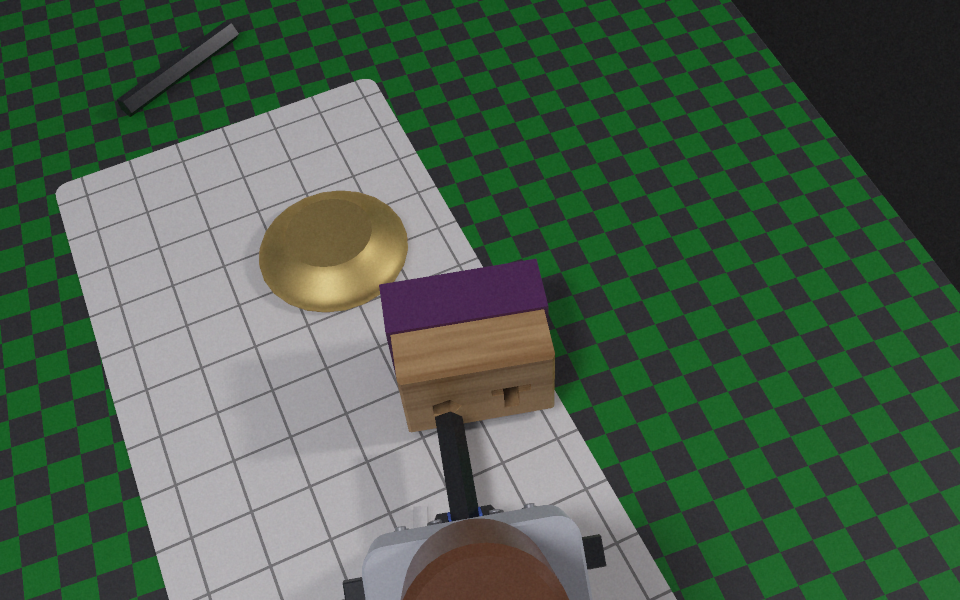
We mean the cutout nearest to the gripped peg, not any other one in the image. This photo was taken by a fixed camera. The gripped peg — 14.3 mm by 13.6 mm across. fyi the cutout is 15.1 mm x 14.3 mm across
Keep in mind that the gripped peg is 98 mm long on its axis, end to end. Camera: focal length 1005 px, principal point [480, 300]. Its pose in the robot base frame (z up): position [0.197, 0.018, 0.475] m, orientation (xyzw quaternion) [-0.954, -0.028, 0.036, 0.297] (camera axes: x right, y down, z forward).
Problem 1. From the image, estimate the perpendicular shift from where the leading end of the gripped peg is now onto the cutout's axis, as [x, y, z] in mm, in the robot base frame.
[0.1, 0.0, 0.0]
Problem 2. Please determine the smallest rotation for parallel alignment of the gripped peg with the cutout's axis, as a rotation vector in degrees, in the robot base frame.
[0, 0, 0]
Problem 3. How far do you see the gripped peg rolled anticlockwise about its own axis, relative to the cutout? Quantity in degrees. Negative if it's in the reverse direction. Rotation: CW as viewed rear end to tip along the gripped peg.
0
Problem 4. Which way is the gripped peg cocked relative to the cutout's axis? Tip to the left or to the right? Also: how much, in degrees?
0°
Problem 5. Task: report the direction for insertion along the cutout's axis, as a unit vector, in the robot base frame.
[-0.24, 0.97, 0.00]
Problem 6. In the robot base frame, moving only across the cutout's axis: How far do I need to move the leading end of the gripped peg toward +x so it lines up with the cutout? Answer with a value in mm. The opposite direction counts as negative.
0.1
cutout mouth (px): [446, 408]
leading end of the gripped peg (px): [447, 418]
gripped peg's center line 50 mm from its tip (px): [463, 511]
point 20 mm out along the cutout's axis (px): [451, 443]
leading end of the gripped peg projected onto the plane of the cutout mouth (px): [445, 408]
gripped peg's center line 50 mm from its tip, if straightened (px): [462, 510]
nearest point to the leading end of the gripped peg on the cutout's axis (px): [447, 418]
